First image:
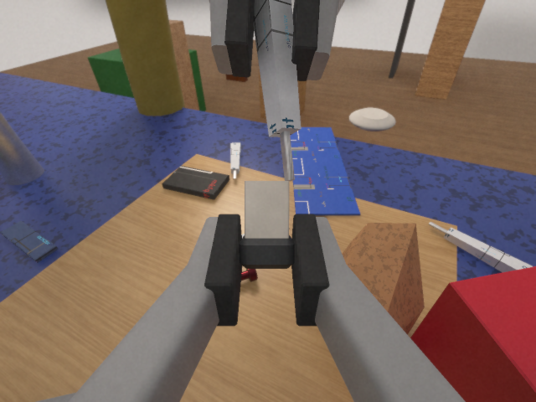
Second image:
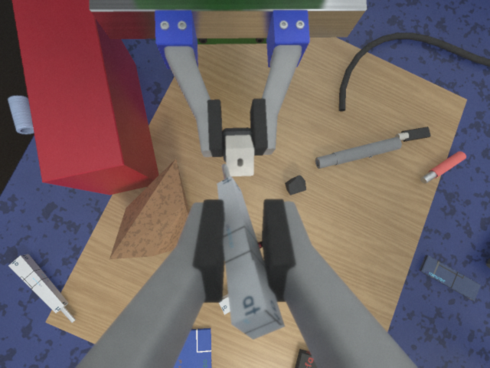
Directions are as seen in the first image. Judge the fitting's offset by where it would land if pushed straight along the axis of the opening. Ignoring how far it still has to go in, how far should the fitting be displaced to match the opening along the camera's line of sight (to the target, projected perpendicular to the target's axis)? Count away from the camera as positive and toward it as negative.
-2 mm

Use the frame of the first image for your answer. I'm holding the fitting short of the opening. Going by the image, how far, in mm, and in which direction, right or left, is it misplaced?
7 mm, right

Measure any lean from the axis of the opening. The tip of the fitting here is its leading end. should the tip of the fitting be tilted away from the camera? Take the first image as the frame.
yes

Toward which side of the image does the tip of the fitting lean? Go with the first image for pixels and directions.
Right
